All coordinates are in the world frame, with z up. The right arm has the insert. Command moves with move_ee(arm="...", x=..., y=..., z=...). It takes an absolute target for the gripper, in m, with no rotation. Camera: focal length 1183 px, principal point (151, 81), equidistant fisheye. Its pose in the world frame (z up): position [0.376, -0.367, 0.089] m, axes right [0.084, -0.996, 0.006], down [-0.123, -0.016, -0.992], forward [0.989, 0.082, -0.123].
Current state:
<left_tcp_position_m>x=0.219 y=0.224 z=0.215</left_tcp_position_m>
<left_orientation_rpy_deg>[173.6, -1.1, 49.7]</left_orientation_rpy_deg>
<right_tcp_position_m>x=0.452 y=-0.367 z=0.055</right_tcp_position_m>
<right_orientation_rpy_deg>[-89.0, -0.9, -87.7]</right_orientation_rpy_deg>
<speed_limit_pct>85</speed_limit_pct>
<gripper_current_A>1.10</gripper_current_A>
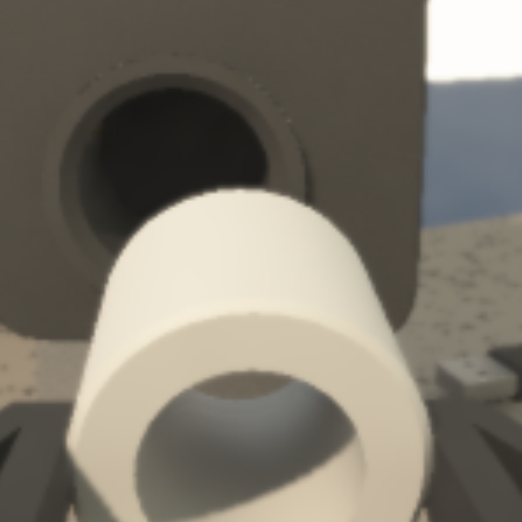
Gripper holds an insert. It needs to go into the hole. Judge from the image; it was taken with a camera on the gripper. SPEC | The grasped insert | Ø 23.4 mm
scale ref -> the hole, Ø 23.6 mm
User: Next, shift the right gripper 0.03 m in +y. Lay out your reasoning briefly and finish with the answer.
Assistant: Now at x=0.452 y=-0.367 z=0.055
Move by x=0.000 y=0.030 z=0.000
x: 0.452 + 0.000 = 0.452
y: -0.367 + 0.030 = -0.337
z: 0.055 + 0.000 = 0.055
So: move_ee(arm="right", x=0.452, y=-0.337, z=0.055)
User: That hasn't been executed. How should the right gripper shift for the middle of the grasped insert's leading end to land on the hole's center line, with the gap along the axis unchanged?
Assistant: move_ee(arm="right", x=0.452, y=-0.359, z=0.058)
